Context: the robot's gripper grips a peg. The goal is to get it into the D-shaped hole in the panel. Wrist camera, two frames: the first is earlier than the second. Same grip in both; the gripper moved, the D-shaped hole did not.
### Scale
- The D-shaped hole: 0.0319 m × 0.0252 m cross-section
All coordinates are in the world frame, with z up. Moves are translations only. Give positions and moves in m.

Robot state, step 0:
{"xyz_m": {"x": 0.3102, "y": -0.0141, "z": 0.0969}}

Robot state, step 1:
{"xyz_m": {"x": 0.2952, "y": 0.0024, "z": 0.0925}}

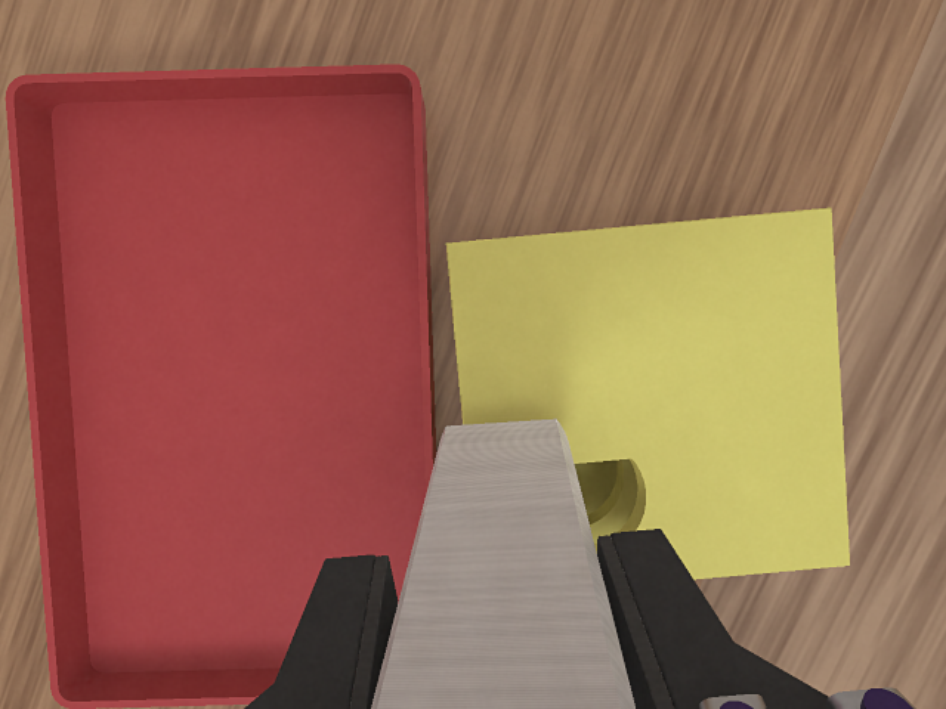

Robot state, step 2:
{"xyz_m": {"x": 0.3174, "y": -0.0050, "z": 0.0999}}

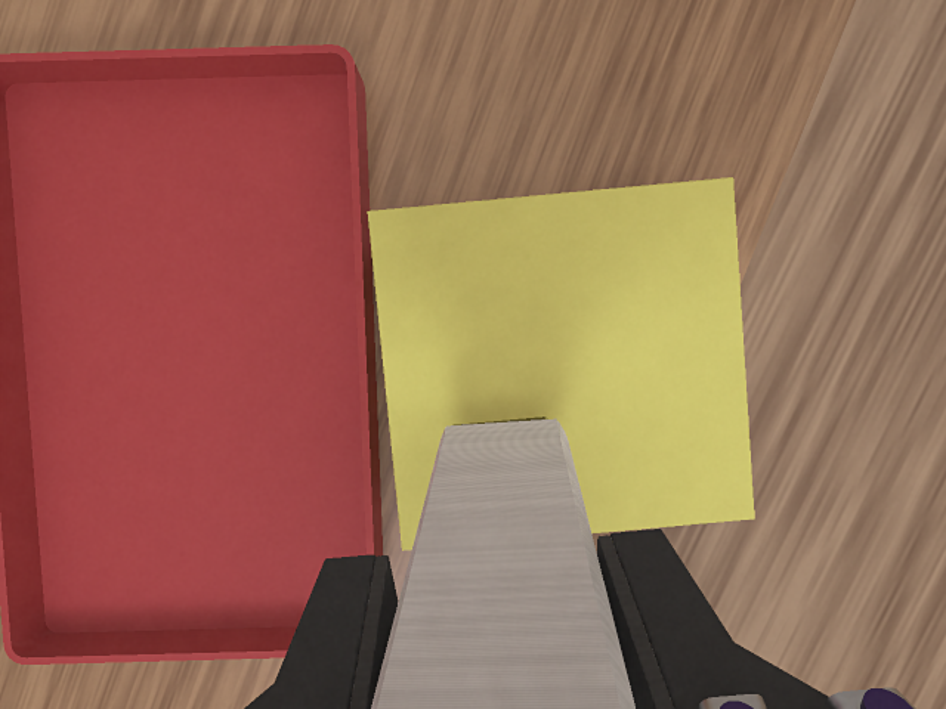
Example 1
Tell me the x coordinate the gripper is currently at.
0.3174

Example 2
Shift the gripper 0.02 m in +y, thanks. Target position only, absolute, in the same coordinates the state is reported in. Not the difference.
{"x": 0.3174, "y": 0.0150, "z": 0.0999}
